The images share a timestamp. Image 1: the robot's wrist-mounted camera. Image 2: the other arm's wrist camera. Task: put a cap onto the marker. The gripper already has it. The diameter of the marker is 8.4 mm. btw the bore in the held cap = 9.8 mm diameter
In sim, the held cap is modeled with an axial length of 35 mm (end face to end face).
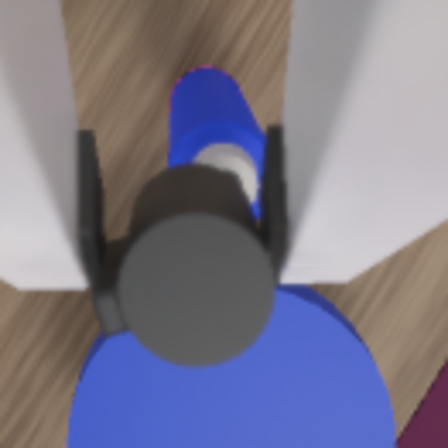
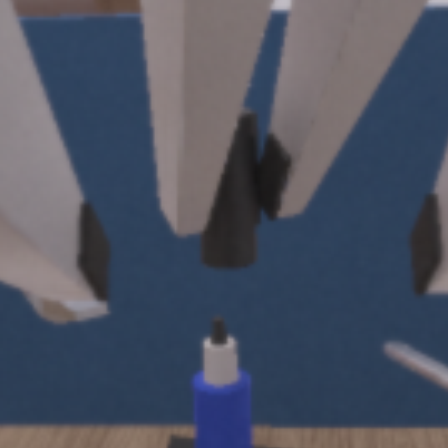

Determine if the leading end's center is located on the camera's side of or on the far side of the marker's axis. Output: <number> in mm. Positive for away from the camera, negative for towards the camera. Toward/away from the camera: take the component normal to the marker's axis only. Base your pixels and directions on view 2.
2.8

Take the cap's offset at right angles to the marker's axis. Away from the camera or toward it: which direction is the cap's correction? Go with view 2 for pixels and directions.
Toward the camera.

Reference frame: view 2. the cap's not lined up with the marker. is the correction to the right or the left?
to the left
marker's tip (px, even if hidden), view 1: (227,194)
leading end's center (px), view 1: (192,224)
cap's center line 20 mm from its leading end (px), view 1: (194,258)
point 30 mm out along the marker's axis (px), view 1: (237,239)
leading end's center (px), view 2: (229,260)
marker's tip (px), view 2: (218,318)
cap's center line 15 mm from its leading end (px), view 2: (226,198)
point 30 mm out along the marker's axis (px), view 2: (212,195)
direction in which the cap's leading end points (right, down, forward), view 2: [0.03, 0.96, 0.29]
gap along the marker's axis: 13.4 mm
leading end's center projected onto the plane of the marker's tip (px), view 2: (231,313)
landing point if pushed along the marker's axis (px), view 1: (191,205)
